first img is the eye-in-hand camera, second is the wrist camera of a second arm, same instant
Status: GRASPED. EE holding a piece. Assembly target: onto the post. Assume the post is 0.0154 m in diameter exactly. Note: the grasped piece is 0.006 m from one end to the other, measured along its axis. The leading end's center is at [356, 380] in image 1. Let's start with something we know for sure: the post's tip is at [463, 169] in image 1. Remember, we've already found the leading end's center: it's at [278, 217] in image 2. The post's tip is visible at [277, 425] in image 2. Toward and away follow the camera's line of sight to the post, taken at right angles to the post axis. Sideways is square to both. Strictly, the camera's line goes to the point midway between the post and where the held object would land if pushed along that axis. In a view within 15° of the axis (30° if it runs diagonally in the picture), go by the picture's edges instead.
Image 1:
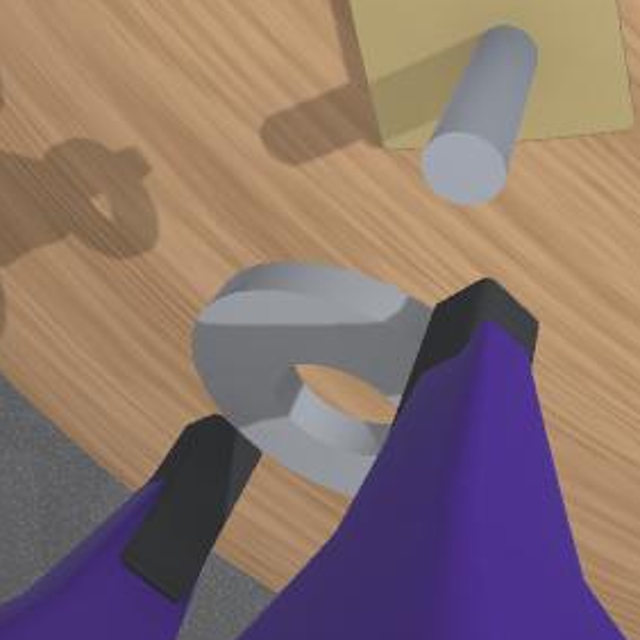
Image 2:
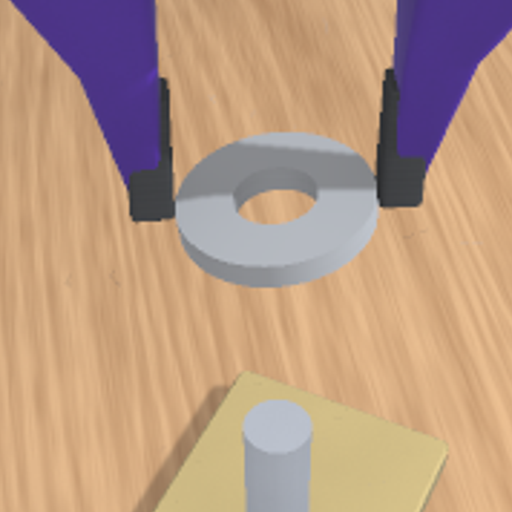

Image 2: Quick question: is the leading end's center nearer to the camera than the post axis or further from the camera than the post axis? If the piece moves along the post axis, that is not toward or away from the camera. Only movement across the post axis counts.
Further
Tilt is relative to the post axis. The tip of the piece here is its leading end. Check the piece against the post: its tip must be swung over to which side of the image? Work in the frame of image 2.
Left
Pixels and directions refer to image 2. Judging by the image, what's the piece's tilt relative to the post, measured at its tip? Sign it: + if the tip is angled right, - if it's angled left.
6.4°
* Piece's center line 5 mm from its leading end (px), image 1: [341, 409]
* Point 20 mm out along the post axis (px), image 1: [440, 229]
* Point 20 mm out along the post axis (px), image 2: [278, 366]
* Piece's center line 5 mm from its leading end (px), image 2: [275, 197]
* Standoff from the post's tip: 59.1 mm
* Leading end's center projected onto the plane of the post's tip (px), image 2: [275, 414]
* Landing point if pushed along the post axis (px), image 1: [450, 156]
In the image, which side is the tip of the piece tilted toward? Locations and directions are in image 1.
Right
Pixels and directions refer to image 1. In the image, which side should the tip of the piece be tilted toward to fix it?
Left
